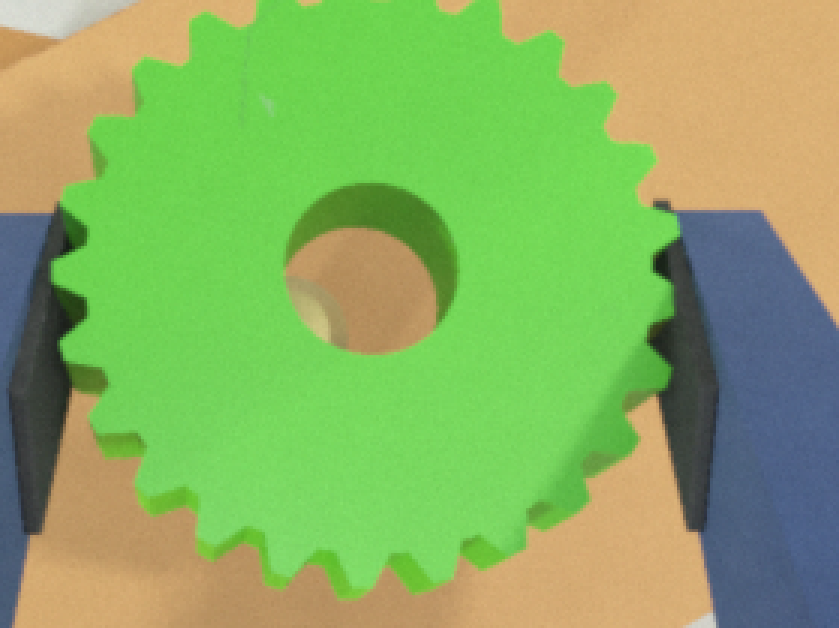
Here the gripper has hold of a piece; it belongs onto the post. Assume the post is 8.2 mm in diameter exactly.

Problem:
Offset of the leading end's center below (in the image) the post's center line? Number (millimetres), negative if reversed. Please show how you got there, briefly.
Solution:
Leading end at [356, 306], post at [286, 332]
Gap along the axis ≈ 4.5 mm
Pushed straight on, it lands at [354, 319]
Its miss has a component of 13.4 px toward the top of the picture
Scale that way ≈ 14.75 px/mm
Offset = 13.4 / 14.75 = 0.9 mm
Answer: -0.9
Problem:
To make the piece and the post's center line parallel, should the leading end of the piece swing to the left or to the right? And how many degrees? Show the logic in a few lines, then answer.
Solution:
Leading end at [356, 306]
10 mm back along its center line: [369, 273]
If it were straight, that would be at [361, 274]
The difference has a component of 8.2 px to the right
At about 16.7 px/mm, that's 8.2 / 16.7 = 0.5 mm
Its back end leans asin(0.5 / 10) = 3° that way, so its leading end points to the left
Answer: Right, 3°
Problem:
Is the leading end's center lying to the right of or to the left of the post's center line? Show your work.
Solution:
Leading end at [356, 306], post at [286, 332]
Gap along the axis ≈ 4.5 mm
Pushed straight on, it lands at [354, 319]
Its miss has a component of 67.8 px to the right
Scale that way ≈ 15.01 px/mm
Offset = 67.8 / 15.01 = 4.5 mm
Answer: Right
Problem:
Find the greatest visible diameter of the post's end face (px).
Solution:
86 px
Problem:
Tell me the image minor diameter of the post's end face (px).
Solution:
84 px
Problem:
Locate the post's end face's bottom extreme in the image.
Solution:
[286, 375]
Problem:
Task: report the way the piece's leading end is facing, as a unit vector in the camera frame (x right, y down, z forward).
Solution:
[-0.08, 0.23, 0.97]
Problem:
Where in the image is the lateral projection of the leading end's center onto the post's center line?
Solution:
[286, 320]
